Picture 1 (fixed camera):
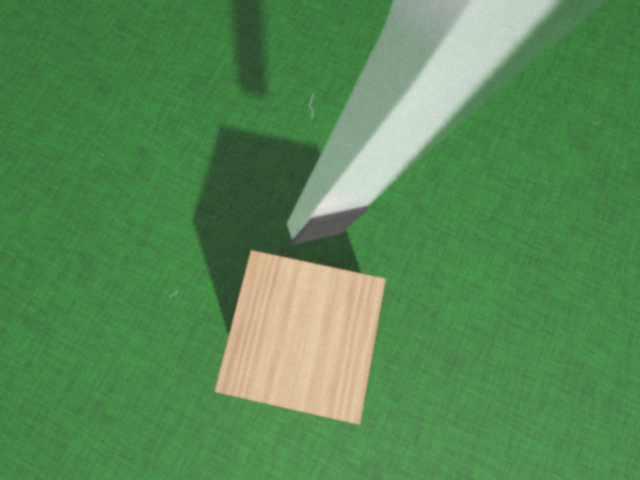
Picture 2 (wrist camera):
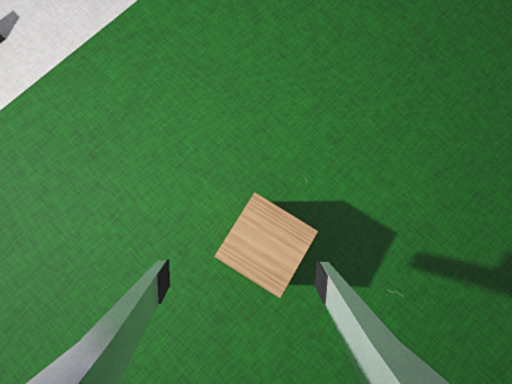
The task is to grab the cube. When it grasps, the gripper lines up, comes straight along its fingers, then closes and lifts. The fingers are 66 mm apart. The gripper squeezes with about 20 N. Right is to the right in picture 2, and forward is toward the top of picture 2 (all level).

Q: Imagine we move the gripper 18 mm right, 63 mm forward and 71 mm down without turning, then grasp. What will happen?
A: The fingers miss it, and close on air.

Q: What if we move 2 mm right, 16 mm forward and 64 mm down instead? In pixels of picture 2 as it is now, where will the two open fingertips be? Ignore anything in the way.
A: [198, 236] and [294, 237]

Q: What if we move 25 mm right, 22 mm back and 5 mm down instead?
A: [226, 320] and [368, 320]

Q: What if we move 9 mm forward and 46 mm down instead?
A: [190, 248] and [296, 249]

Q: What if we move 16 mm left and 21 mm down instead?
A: [150, 267] and [276, 268]
